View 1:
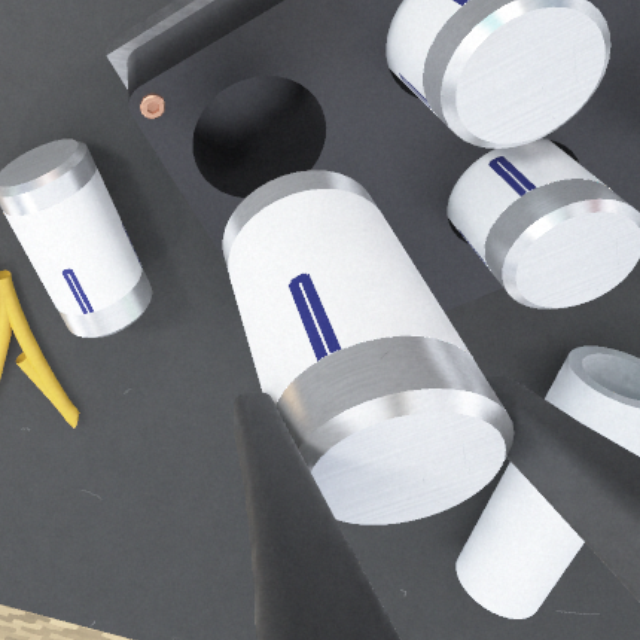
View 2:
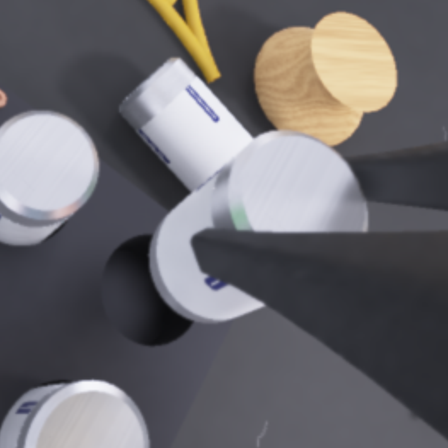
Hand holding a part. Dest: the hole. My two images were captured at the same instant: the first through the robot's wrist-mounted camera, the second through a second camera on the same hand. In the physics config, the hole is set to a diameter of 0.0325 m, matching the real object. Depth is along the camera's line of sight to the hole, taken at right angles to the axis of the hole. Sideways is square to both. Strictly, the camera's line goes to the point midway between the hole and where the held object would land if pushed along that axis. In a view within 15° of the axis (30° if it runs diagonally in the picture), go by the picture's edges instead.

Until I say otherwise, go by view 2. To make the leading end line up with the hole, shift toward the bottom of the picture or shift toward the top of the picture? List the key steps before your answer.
Leading end at (203, 262), hole at (152, 288)
Gap along the axis ≈ 39.1 mm
Pushed straight in, it lands at (149, 285)
Its miss has a component of 4.2 px toward the top of the picture
Scale that way ≈ 3.45 px/mm
Offset = 4.2 / 3.45 = 1.2 mm
=> Down
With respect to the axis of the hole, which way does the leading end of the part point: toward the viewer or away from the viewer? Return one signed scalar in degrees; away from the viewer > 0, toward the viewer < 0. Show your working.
Leading end at (203, 262)
50 mm back along its center line: (291, 207)
If it were straight, that would be at (308, 218)
The difference has a component of 10.5 px toward the viewer
At about 4.14 px/mm, that's 10.5 / 4.14 = 2.5 mm
Its back end leans asin(2.5 / 50) = 3° that way, so its leading end points away from the viewer
=> 3
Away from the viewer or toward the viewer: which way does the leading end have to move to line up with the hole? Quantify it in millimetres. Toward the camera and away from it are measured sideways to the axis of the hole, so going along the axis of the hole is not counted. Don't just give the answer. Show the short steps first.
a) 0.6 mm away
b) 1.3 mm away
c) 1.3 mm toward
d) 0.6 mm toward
View 2: leading end at (203, 262), hole at (152, 288)
View 1: leading end at (296, 230), hole at (258, 140)
Let g be the gap along the axis, d the offset away from view 2's camera, and s the offset downward in view 2
s ≈ -1.2 mm
In view 2 it looks 14.3 mm out along the axis: 0.38 g + 0.92 d + 0.01 s = 14.3
In view 1 it looks 19.2 mm out along the axis: 0.46 g - 0.45 d - 0.77 s = 19.2
Solving: g = 39.1 mm, d = -0.6 mm
=> a
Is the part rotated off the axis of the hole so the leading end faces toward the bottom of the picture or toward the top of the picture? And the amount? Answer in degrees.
Down, 4 degrees
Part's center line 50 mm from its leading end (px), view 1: (388, 439)
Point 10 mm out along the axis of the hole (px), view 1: (266, 158)
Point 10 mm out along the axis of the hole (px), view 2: (164, 283)
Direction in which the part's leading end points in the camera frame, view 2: [-0.32, 0.46, 0.83]
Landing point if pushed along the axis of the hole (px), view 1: (260, 145)
